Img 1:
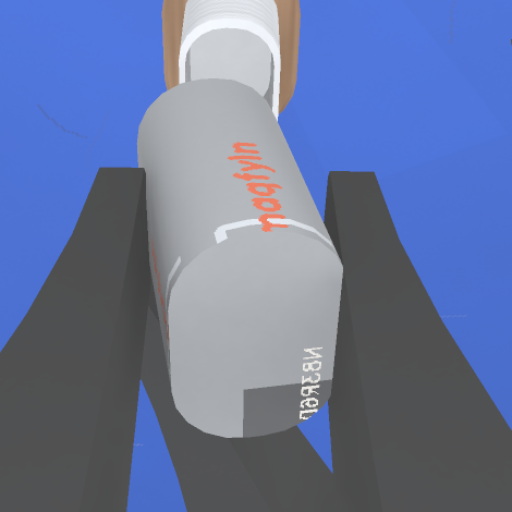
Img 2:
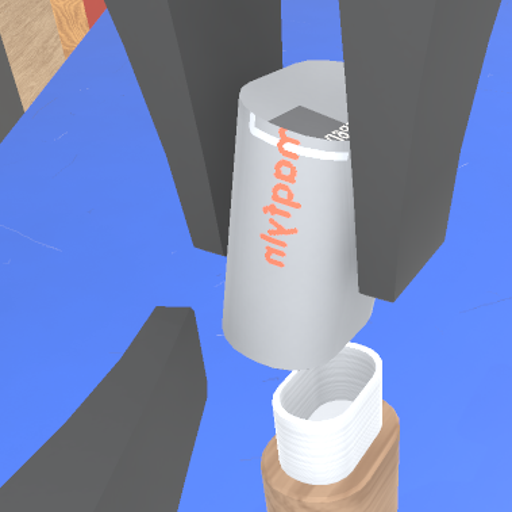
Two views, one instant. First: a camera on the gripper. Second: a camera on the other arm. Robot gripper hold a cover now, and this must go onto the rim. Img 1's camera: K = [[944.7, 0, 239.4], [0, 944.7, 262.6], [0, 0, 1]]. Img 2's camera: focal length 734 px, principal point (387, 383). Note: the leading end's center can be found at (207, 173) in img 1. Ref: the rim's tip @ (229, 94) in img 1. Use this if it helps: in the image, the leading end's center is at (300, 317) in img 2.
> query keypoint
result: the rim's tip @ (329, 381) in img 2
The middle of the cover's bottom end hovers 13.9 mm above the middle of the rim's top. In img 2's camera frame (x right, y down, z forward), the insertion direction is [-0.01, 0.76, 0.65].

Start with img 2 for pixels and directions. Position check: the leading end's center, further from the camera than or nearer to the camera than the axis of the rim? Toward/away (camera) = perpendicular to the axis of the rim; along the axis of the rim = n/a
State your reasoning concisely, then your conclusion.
Img 2: leading end at (300, 317), rim at (329, 381)
Img 1: leading end at (207, 173), rim at (229, 94)
Let g be the gap along the axis, d the offset away from img 2's camera, and s the offset to the right in img 2
s ≈ -3.8 mm
In img 2 it looks 9.6 mm out along the axis: 0.76 g + 0.65 d + 0.01 s = 9.6
In img 1 it looks 9.7 mm out along the axis: 0.49 g - 0.73 d - 0.47 s = 9.7
Solving: g = 13.9 mm, d = -1.5 mm
So: Nearer

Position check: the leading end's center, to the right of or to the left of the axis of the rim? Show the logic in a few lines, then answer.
Leading end at (300, 317), rim at (329, 381)
Gap along the axis ≈ 13.9 mm
Pushed straight on, it lands at (305, 388)
Its miss has a component of 23.5 px to the left
Scale that way ≈ 6.25 px/mm
Offset = 23.5 / 6.25 = 3.8 mm
So: Left

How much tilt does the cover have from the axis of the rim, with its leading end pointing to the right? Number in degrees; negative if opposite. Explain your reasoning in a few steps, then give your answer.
Leading end at (300, 317)
30 mm back along its center line: (331, 119)
If it were straight, that would be at (283, 113)
The difference has a component of 47.5 px to the right
At about 8.3 px/mm, that's 47.5 / 8.3 = 5.7 mm
Its back end leans asin(5.7 / 30) = 11° that way, so its leading end points to the left
So: -11

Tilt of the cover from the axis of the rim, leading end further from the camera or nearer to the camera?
Further

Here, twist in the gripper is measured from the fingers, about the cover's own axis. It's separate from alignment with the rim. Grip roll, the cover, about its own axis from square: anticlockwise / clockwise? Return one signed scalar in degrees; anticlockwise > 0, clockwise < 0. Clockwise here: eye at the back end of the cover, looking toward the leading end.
0

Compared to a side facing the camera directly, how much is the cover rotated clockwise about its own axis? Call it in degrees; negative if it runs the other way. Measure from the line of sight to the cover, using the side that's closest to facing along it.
+25

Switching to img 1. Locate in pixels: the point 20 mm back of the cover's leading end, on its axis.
(235, 266)

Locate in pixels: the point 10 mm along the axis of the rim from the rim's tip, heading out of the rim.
(228, 134)

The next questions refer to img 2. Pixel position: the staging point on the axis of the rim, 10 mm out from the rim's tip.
(326, 331)

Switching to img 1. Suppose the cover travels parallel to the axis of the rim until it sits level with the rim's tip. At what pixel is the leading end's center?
(211, 115)
